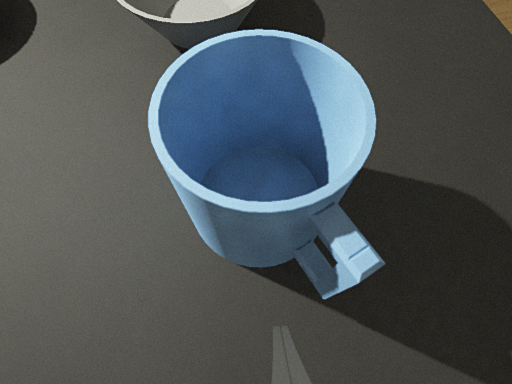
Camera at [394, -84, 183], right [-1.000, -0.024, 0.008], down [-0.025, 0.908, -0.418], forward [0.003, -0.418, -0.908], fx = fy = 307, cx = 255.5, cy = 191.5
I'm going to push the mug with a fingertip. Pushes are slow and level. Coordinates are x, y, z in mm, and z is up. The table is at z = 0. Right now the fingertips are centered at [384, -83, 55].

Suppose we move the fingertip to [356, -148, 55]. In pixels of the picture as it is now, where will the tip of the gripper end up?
[340, 184]

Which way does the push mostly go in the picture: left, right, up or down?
up

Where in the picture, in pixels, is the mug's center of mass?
[265, 181]

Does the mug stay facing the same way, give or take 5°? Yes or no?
No

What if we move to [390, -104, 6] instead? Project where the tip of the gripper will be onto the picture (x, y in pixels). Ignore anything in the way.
[263, 293]

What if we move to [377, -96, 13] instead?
[287, 309]

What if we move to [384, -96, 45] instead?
[277, 303]

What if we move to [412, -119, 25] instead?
[221, 257]

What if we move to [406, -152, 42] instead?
[234, 185]

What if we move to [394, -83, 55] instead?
[253, 336]

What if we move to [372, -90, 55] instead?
[311, 318]
